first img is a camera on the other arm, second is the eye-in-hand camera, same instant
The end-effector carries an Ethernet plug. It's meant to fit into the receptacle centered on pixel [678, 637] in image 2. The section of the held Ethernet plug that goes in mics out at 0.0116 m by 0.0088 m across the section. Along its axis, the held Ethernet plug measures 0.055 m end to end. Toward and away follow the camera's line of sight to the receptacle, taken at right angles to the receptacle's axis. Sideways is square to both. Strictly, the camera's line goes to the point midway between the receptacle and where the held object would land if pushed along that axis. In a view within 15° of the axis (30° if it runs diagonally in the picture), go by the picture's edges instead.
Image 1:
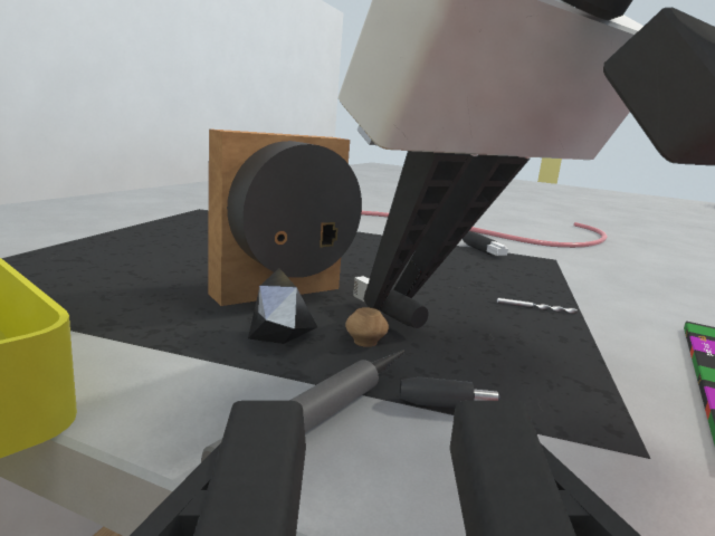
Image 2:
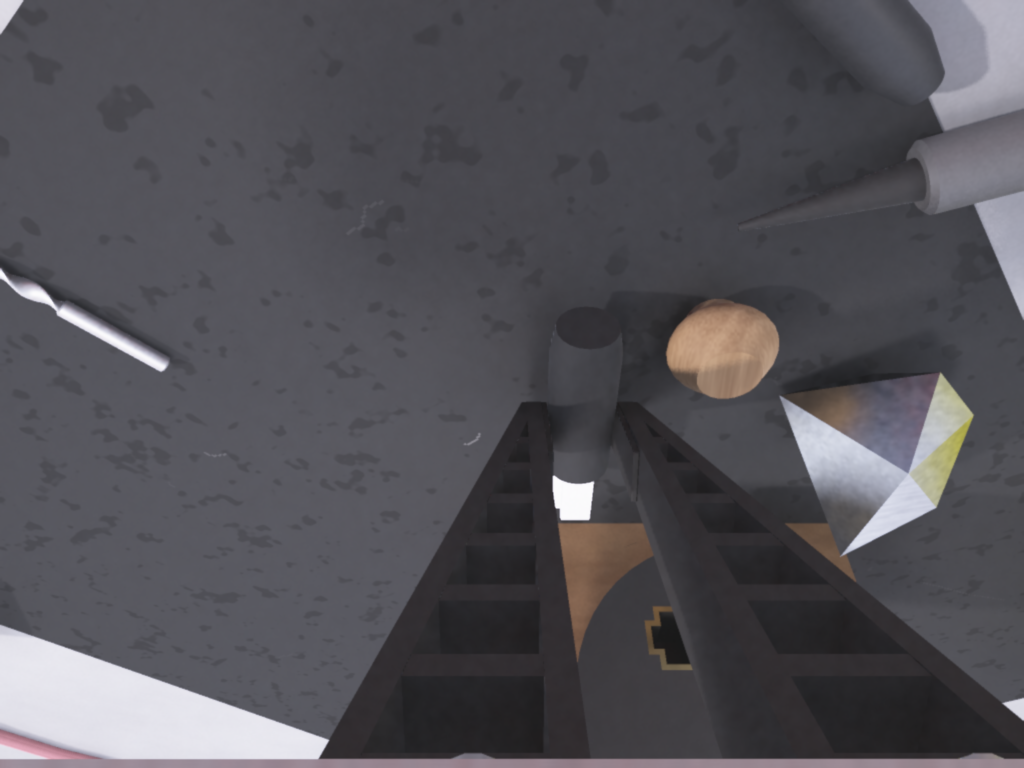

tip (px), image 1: (358, 285)
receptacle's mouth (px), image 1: (327, 234)
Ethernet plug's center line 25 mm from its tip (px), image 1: (384, 299)
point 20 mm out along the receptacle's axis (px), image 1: (346, 243)
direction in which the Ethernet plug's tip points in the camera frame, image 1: [-0.58, -0.26, 0.77]
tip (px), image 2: (573, 499)
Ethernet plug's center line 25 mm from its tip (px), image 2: (579, 432)
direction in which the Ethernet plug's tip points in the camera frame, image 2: [0.01, 0.69, 0.72]
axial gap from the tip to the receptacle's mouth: 5.6 mm
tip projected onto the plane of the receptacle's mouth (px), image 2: (572, 513)
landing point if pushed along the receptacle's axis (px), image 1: (353, 283)
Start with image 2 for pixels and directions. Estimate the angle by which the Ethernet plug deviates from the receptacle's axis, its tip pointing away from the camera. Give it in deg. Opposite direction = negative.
+1
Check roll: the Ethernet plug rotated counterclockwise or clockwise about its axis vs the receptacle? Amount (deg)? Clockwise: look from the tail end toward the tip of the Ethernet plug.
0°
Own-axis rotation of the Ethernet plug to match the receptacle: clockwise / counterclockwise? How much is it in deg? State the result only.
0°
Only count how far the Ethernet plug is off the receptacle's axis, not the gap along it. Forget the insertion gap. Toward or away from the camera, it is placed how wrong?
Too far away from the camera
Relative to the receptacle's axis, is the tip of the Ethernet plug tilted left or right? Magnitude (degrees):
0°
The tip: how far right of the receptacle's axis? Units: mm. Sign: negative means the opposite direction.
-29.0
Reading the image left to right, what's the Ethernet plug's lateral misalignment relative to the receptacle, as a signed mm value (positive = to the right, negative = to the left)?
-29.0 mm
